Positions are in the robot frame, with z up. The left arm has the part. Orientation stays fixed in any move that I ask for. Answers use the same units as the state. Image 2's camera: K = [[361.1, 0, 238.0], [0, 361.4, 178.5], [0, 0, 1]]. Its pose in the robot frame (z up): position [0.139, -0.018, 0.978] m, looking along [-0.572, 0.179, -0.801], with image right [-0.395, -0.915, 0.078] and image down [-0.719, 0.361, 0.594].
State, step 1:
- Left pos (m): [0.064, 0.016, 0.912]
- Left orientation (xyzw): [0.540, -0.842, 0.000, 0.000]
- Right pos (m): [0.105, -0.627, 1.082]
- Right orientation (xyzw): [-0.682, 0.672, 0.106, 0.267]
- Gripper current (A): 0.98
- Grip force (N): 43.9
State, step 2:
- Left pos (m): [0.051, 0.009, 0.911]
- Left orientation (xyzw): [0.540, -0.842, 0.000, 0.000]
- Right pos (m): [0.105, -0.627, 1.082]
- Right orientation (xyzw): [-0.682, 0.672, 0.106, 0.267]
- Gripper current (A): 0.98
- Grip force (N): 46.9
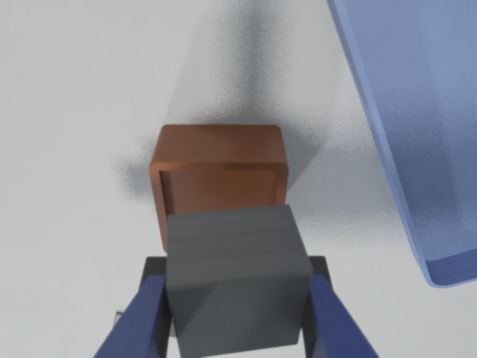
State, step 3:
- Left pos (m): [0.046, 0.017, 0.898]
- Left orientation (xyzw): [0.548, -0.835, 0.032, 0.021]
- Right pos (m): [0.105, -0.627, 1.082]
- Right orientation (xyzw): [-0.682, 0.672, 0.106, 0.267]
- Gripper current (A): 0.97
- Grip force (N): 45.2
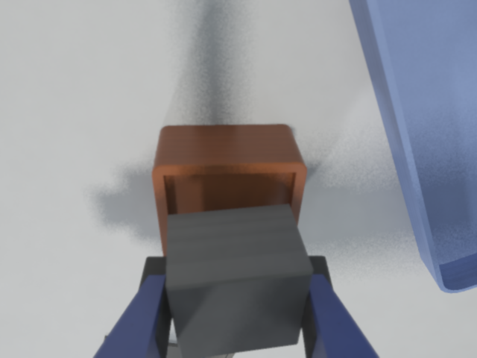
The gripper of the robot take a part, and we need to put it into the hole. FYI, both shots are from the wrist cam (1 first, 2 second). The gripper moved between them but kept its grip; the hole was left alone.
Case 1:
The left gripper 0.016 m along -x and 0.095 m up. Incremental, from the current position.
[-0.016, 0.000, 0.095]
